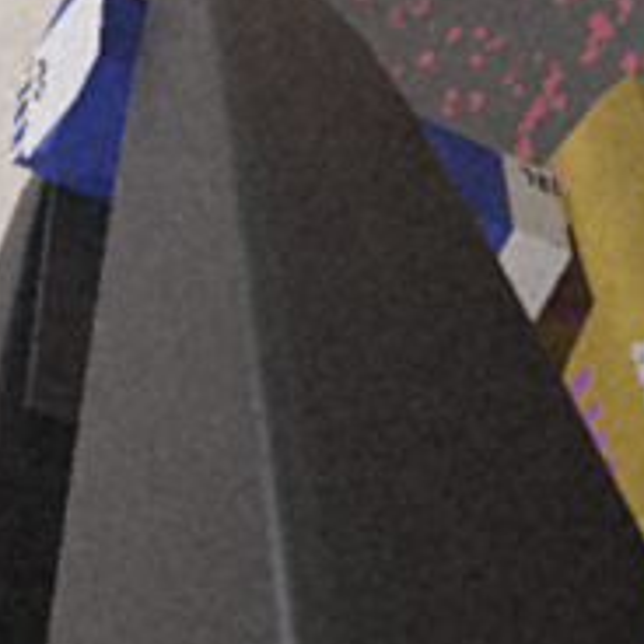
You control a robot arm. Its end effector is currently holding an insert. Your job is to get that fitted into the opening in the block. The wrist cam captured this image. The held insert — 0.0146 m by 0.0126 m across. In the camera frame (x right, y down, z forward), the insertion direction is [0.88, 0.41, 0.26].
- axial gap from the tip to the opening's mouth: 0.6 mm
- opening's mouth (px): [526, 326]
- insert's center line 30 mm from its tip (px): [171, 118]
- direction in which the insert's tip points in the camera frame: [0.86, 0.40, 0.33]
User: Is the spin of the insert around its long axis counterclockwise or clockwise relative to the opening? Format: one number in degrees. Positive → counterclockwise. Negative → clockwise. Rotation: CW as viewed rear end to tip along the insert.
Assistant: -10
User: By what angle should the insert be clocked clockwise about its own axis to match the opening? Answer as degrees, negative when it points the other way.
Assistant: -10
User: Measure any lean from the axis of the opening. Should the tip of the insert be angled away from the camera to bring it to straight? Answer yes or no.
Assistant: no
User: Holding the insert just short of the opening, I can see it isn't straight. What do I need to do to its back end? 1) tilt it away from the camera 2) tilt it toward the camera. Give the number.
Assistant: 1
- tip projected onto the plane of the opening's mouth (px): [518, 262]
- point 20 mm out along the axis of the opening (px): [291, 227]
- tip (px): [511, 259]
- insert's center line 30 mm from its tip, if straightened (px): [164, 109]
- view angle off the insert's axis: 57°
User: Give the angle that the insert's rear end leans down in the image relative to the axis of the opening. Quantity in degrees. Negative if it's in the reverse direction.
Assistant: +1
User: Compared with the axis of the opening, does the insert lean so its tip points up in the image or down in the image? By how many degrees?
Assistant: up, 1°
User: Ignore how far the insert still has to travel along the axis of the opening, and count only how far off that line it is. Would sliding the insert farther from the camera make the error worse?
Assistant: Yes
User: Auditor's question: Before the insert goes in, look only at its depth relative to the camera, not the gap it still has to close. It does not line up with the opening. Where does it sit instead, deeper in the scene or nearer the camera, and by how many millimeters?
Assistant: Deeper in the scene, 4.5 mm
